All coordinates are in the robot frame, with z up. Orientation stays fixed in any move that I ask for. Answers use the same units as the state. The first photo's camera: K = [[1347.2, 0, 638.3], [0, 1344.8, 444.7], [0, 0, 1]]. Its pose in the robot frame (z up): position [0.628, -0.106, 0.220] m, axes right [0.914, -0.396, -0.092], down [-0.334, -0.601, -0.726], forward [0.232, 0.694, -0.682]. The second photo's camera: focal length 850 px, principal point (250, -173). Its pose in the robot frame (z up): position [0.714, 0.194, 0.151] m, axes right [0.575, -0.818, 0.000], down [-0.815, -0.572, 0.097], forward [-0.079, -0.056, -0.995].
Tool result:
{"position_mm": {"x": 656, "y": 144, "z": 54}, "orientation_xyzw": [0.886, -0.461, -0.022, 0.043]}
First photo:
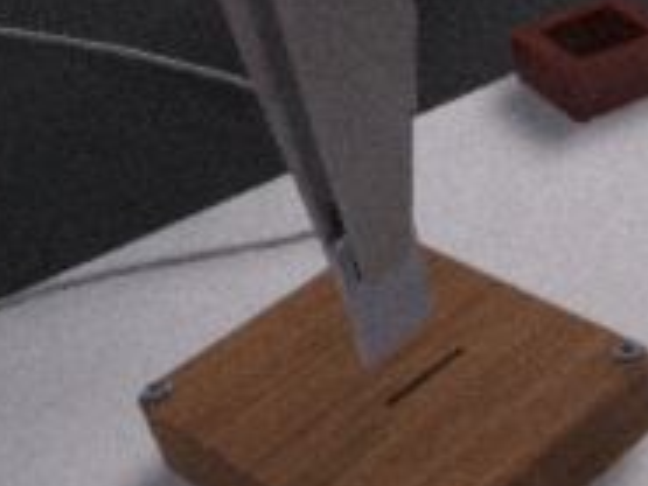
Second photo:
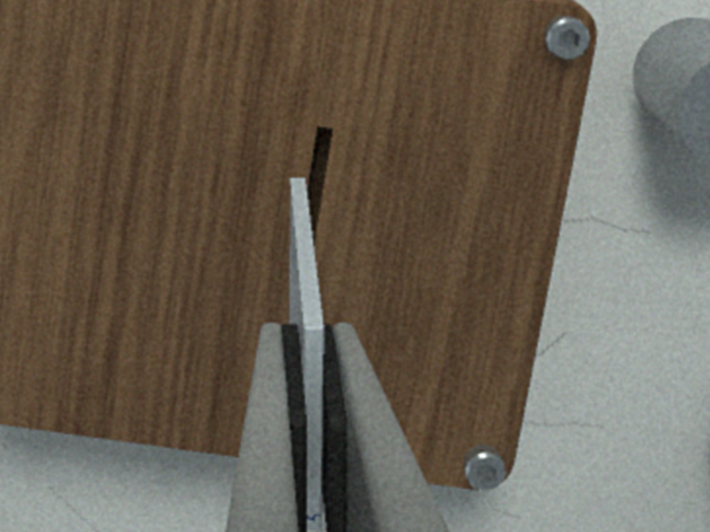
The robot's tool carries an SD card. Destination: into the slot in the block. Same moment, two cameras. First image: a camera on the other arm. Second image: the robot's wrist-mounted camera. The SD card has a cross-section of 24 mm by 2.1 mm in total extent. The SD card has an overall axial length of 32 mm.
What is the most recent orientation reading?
[0.886, -0.461, -0.022, 0.043]
